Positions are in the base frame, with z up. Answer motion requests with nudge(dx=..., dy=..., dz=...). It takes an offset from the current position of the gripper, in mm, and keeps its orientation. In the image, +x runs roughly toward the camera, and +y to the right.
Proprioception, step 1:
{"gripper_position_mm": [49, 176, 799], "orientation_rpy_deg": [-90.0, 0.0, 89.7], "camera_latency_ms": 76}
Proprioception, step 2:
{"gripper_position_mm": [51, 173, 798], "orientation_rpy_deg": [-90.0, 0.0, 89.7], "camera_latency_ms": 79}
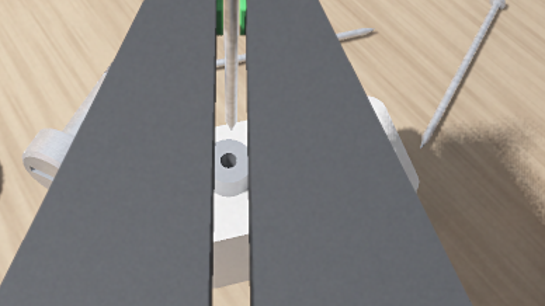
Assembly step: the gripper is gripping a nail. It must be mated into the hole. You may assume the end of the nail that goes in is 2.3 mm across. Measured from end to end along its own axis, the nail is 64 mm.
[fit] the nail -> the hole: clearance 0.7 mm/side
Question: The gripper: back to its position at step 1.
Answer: nudge(dx=-2, dy=3, dz=1)
